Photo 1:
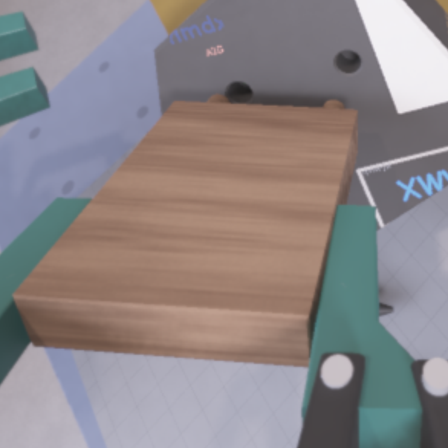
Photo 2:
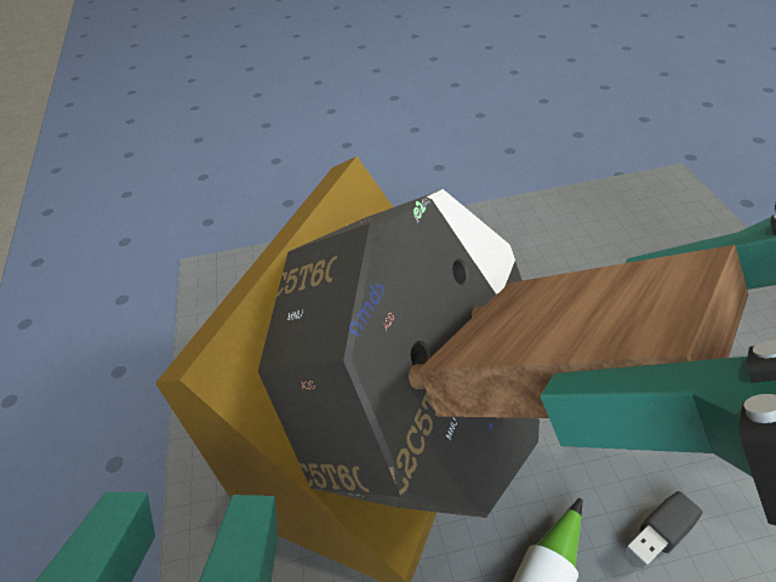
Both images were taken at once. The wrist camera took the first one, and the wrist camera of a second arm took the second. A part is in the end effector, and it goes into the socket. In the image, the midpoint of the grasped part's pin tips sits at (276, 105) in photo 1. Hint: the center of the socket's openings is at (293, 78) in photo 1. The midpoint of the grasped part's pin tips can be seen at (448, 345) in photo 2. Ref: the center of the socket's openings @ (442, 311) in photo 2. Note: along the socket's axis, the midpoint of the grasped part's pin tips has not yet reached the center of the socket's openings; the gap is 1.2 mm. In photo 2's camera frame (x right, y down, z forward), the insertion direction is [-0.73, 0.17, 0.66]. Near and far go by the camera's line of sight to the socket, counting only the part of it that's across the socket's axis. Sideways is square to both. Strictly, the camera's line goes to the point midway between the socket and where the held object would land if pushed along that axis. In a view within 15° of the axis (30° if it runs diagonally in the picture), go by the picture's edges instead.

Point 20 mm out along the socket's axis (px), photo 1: (276, 115)
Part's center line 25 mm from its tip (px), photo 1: (250, 158)
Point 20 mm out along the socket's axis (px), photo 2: (499, 301)
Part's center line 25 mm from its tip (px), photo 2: (522, 338)
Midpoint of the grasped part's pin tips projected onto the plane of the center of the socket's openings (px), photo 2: (444, 345)
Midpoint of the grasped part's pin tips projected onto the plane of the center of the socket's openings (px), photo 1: (277, 103)

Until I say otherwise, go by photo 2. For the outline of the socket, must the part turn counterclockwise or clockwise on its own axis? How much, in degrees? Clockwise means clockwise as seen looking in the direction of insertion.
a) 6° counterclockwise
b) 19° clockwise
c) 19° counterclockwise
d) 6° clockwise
c

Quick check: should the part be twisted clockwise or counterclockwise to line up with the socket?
counterclockwise

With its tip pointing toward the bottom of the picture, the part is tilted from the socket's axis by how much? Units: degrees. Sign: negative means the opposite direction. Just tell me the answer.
-2

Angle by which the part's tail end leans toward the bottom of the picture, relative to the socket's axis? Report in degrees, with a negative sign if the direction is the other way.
+2

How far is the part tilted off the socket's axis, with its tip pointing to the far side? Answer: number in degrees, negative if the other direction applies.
+1

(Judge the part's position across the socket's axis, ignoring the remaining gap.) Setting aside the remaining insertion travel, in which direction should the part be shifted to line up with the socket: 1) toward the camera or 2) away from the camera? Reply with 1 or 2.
2

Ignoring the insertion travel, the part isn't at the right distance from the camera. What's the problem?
It's too close to the camera.

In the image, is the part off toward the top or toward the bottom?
Bottom

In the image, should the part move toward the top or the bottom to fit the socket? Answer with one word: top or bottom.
top

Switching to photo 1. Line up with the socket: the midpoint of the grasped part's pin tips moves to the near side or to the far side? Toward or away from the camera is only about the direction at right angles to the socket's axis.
Near side

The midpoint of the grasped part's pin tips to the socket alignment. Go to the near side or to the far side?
Near side
